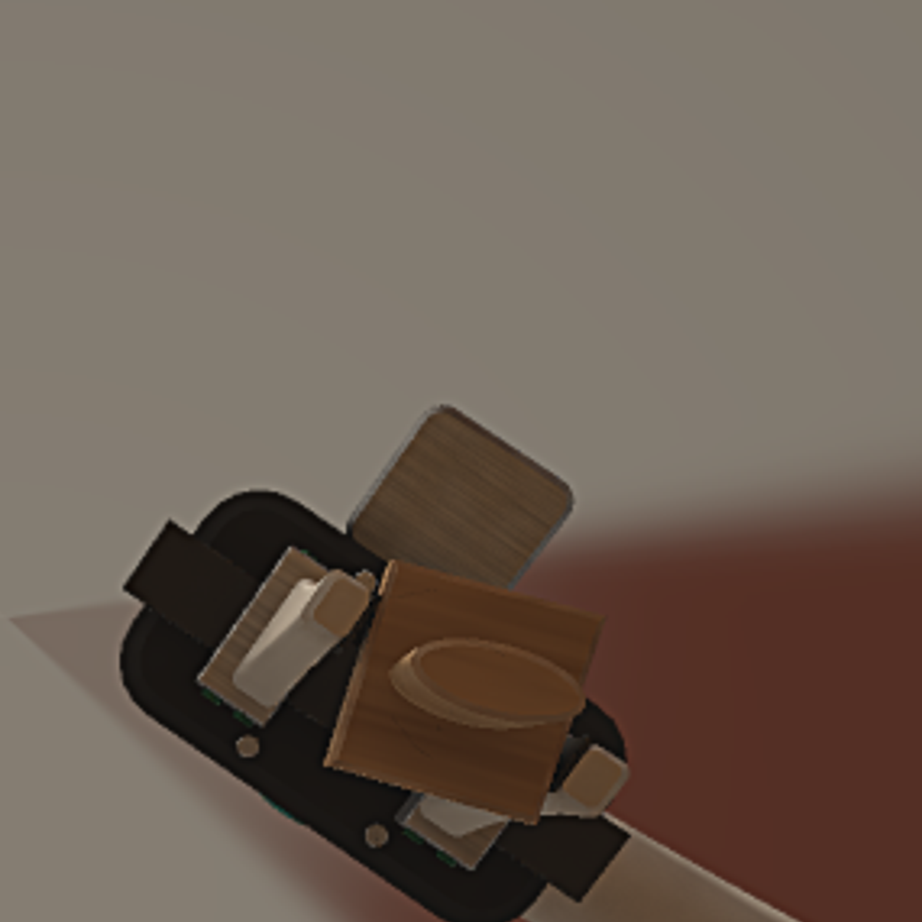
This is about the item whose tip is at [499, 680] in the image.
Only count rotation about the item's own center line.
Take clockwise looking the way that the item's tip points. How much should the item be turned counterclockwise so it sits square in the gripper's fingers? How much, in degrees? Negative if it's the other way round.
18

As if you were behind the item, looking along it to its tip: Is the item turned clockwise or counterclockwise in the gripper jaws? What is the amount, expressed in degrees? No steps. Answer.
18 deg clockwise
